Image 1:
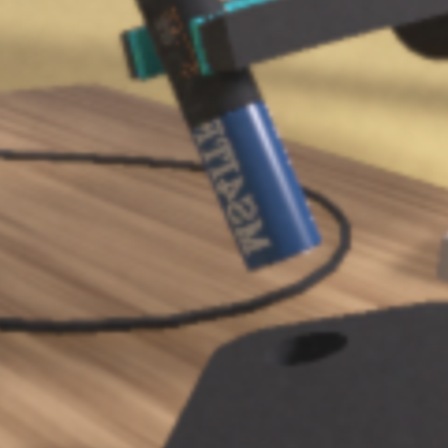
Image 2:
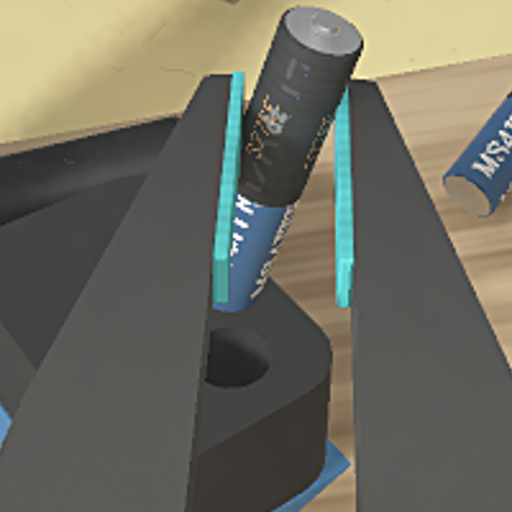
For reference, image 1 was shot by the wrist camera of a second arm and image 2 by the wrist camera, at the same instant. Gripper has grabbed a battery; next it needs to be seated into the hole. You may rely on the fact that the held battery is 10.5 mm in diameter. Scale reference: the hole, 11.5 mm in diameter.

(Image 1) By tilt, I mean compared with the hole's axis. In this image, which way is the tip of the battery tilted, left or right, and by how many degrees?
Right, 10 degrees
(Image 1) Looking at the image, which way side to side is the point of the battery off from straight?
Right
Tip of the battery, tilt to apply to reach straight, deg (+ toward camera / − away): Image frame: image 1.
-13°
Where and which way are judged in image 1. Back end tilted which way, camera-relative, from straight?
Away from the camera.
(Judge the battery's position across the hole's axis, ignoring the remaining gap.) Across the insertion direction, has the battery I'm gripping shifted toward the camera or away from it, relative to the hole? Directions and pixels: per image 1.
It has shifted toward the camera.
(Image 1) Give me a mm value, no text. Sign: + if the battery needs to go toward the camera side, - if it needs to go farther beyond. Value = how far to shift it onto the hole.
-1.6
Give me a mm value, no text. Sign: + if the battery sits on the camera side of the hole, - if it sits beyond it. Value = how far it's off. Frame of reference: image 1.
1.6
